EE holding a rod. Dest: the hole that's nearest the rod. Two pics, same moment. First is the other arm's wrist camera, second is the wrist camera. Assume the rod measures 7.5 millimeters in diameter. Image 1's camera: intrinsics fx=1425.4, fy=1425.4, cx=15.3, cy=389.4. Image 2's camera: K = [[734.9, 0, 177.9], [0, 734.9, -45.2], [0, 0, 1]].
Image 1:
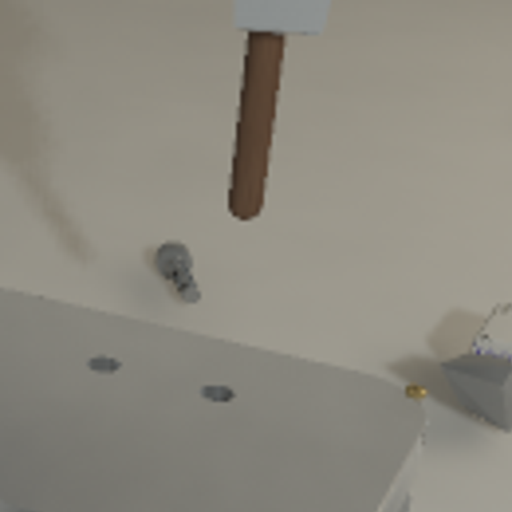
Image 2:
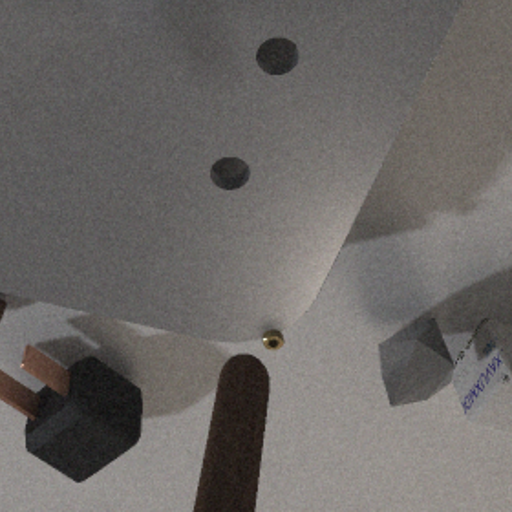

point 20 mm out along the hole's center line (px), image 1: (227, 313)
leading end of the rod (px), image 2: (247, 361)
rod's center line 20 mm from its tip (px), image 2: (226, 496)
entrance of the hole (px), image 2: (230, 173)
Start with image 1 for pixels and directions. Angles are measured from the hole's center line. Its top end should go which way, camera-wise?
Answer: Away from the camera.
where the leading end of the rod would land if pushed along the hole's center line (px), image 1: (222, 393)
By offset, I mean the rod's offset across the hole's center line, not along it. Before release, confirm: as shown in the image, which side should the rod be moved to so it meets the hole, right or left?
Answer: Left
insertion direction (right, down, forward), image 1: [-0.04, 0.89, 0.45]
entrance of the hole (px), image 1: (217, 393)
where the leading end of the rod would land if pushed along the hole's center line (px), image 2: (229, 177)
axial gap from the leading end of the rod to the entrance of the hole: 43.0 mm
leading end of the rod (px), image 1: (243, 217)
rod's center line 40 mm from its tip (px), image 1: (265, 46)
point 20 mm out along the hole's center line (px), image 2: (237, 244)
